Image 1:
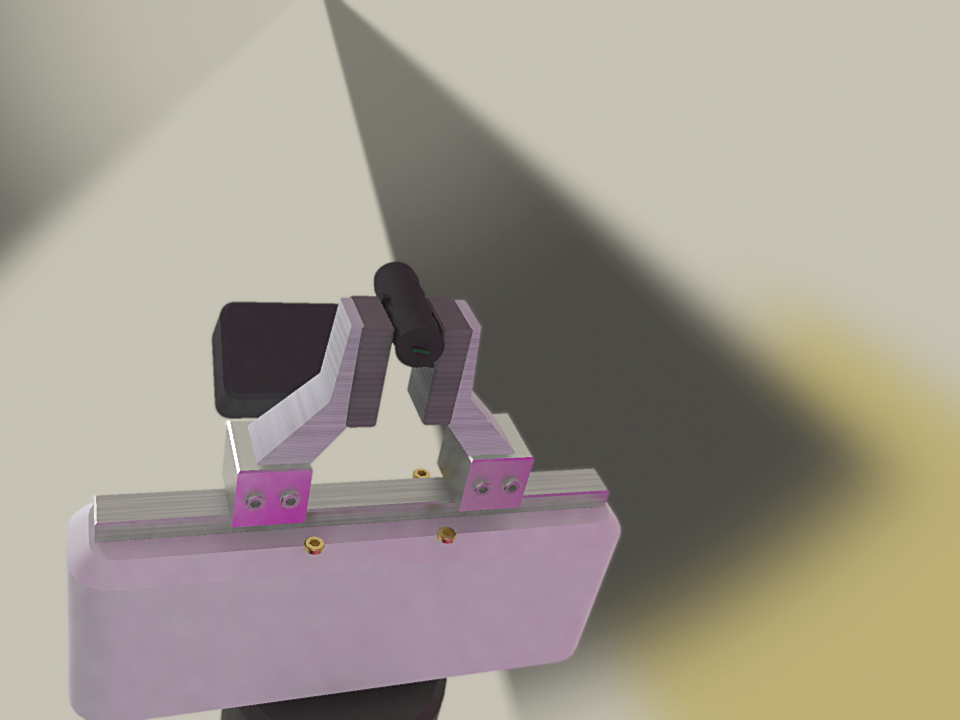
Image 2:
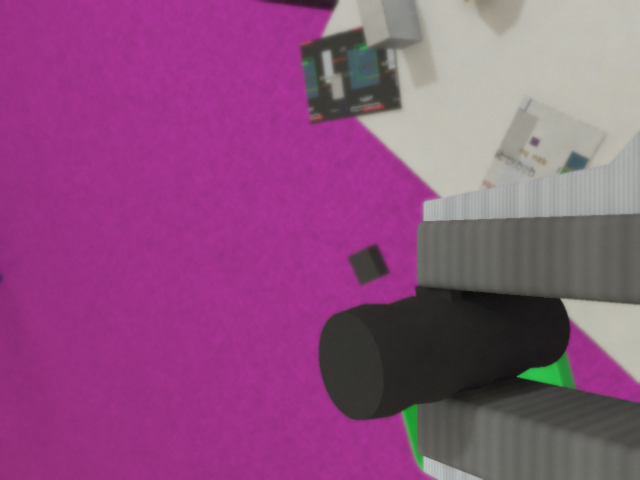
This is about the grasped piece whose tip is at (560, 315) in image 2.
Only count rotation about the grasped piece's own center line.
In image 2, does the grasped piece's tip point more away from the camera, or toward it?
away
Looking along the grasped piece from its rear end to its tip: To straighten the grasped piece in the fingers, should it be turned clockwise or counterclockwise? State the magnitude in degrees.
clockwise, 9.3 degrees
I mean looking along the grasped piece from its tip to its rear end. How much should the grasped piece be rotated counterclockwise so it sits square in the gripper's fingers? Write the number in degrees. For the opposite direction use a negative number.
9.3
